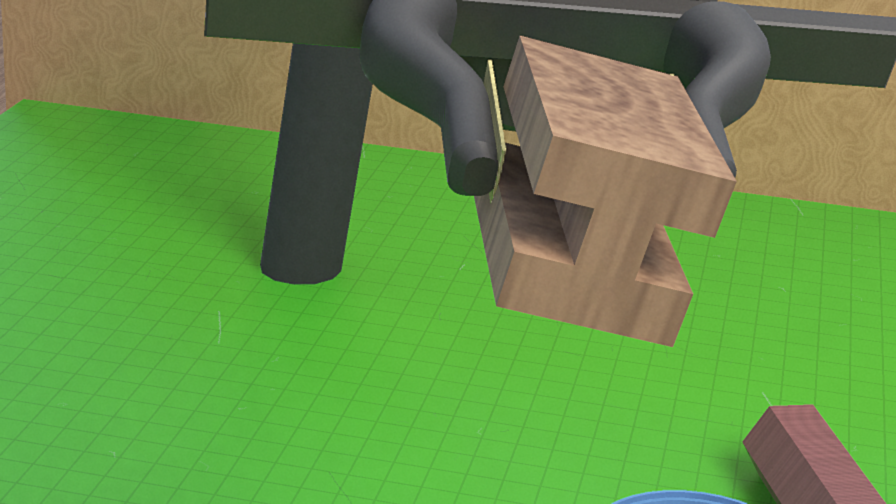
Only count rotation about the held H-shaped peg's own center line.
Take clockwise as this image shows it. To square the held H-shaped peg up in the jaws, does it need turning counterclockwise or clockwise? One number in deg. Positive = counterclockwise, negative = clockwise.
9

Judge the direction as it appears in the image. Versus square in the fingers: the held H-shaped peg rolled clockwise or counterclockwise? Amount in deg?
clockwise, 9°

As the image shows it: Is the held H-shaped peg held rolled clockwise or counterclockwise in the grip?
clockwise
